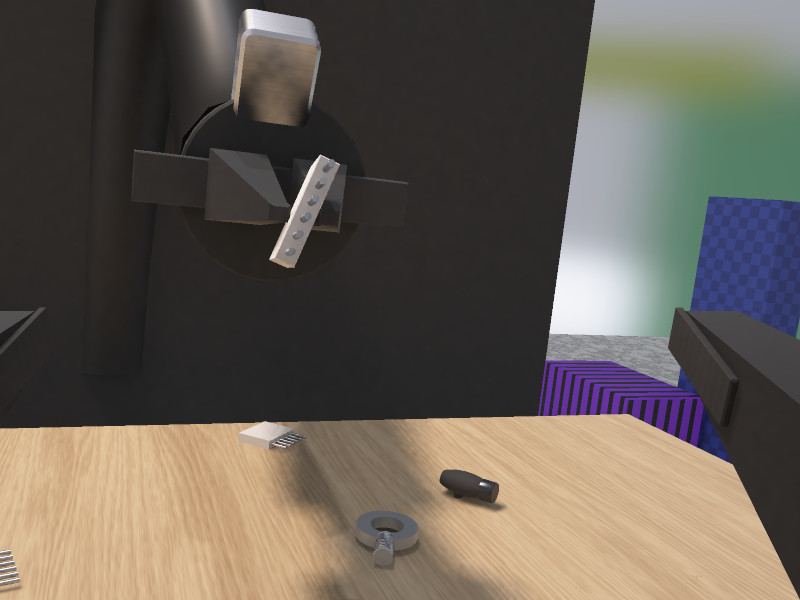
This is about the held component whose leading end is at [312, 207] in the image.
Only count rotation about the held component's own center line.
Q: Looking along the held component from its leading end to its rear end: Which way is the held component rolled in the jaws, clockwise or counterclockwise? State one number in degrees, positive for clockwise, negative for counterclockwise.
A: +20
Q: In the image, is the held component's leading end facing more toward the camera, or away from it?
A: toward
